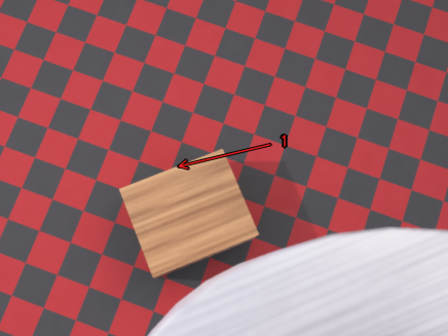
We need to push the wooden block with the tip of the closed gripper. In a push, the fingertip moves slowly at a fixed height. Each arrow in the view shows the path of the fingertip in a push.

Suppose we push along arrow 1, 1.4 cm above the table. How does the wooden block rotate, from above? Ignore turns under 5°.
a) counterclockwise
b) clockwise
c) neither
a
